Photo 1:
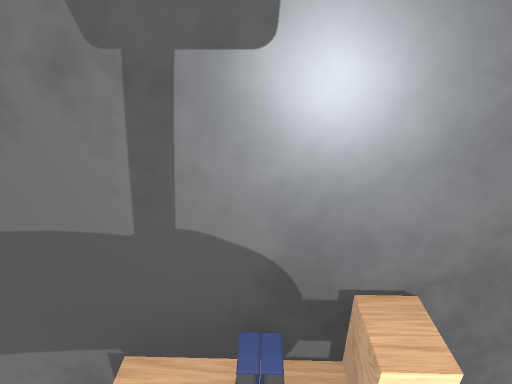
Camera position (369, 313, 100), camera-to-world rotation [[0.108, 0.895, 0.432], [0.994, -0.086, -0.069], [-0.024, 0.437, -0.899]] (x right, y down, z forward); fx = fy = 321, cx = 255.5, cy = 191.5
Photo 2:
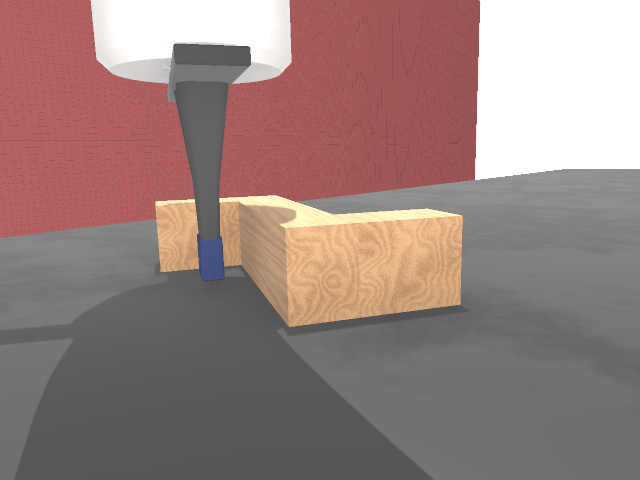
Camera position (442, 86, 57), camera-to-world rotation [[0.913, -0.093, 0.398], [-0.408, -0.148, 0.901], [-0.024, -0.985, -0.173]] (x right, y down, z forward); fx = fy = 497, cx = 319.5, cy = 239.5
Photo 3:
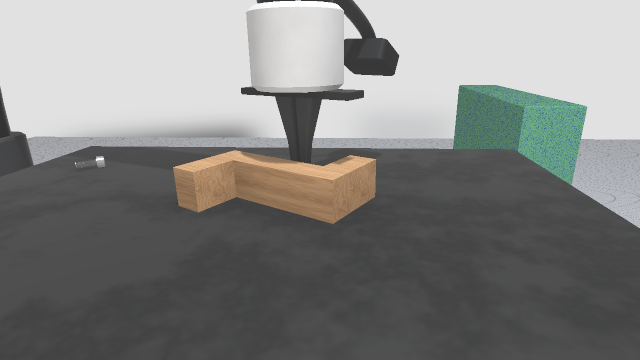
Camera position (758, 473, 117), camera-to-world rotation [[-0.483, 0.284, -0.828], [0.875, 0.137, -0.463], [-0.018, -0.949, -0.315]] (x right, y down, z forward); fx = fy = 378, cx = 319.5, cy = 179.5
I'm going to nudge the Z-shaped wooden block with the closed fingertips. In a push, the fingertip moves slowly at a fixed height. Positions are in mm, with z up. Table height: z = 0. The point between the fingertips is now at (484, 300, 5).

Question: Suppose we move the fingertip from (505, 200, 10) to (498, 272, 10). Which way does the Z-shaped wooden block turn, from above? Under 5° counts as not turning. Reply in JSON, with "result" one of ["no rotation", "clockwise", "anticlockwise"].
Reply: {"result": "clockwise"}
